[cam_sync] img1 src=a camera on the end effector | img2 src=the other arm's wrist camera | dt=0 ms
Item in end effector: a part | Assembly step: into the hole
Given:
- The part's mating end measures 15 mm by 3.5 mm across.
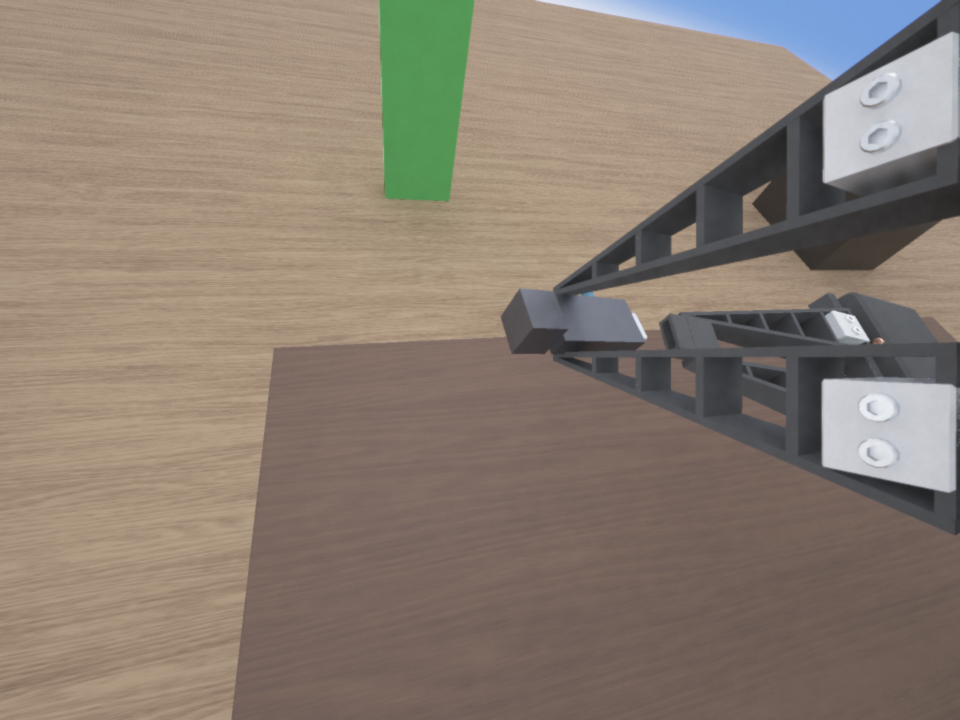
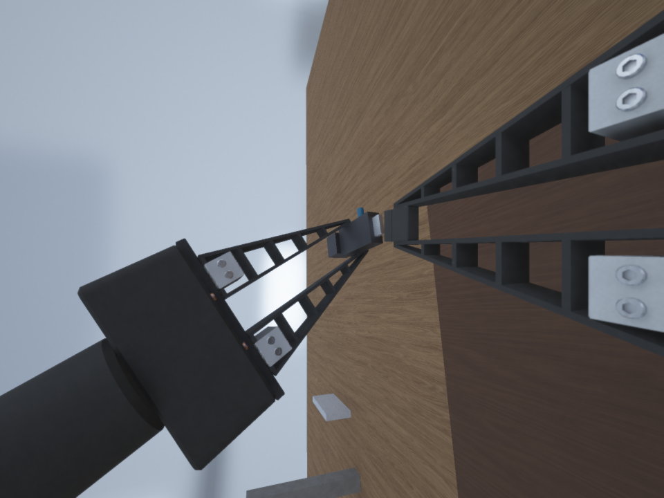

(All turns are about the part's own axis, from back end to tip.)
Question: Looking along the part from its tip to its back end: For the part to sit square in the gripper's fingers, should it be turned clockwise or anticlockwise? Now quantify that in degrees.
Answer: anticlockwise, 31 deg
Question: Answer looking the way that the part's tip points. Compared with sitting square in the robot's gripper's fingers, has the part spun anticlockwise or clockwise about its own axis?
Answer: anticlockwise
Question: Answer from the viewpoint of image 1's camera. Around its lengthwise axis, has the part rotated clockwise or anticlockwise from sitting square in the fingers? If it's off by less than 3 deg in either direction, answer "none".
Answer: anticlockwise
